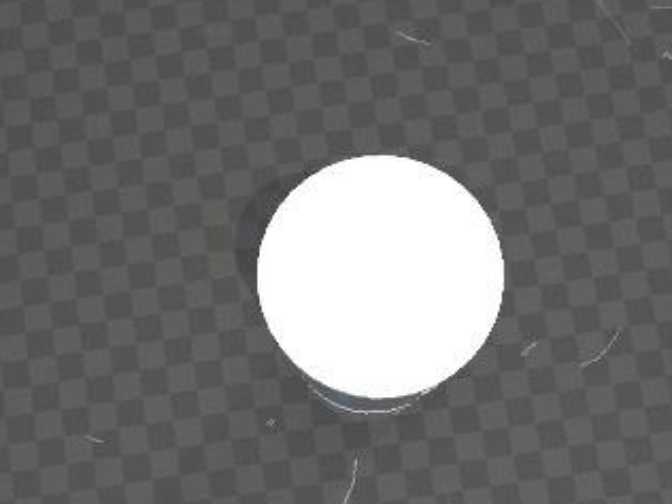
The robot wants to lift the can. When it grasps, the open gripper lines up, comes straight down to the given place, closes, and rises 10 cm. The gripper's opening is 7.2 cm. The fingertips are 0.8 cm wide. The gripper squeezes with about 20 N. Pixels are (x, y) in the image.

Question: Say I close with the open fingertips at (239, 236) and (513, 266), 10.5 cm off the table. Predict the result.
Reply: It's held firmly, and lifts cleanly.
